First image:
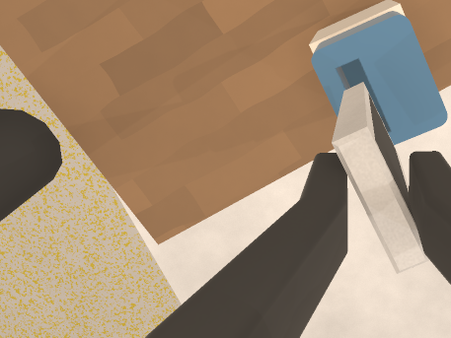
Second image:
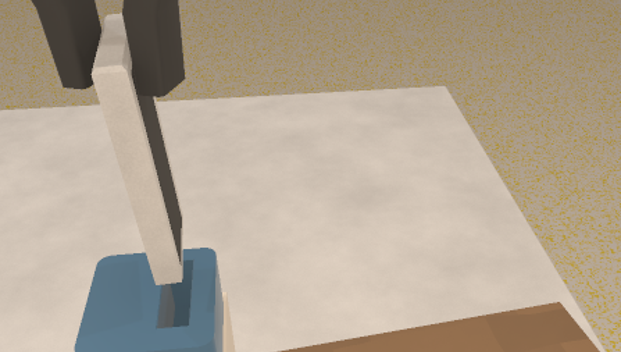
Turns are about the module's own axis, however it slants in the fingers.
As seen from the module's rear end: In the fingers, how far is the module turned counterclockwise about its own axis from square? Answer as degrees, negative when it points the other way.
+24
